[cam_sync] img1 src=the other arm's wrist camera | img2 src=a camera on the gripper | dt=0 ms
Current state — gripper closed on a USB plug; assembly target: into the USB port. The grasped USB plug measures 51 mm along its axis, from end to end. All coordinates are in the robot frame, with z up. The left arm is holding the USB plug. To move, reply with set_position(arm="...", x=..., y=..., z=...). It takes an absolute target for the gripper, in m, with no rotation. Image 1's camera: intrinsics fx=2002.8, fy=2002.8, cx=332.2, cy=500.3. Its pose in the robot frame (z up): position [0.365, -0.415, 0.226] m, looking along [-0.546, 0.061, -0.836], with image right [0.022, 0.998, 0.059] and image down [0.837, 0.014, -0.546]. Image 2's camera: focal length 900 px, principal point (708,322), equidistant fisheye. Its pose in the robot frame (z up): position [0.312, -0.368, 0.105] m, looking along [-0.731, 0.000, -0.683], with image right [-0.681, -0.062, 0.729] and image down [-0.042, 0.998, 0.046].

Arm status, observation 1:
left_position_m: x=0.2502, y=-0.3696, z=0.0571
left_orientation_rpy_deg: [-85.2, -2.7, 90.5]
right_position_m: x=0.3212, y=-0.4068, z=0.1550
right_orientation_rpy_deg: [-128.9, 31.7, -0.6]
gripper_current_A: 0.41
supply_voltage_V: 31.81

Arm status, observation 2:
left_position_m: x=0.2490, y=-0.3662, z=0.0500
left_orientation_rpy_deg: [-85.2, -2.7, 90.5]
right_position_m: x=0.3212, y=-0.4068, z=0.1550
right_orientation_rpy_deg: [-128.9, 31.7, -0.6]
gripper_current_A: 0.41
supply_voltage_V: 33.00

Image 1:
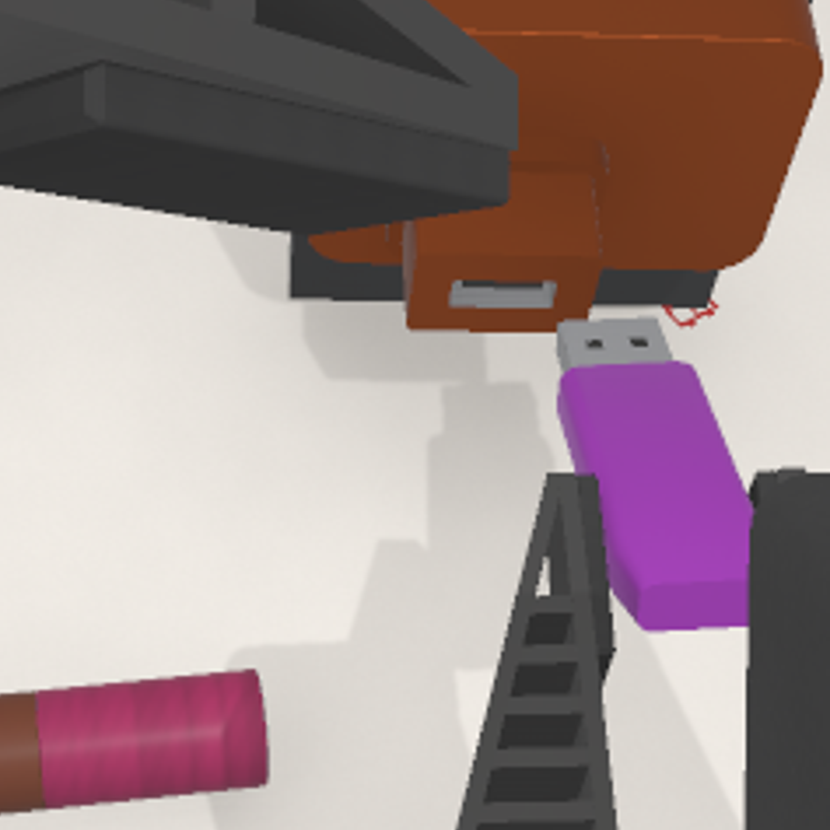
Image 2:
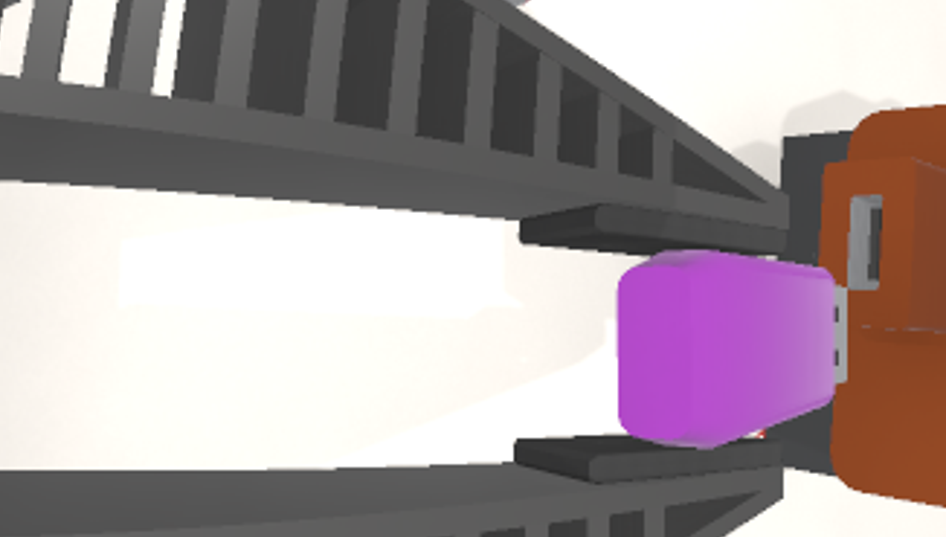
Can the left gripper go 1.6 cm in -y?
set_position(arm="left", x=0.2490, y=-0.3822, z=0.0500)
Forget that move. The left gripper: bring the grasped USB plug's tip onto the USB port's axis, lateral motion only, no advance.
set_position(arm="left", x=0.2490, y=-0.3785, z=0.0512)
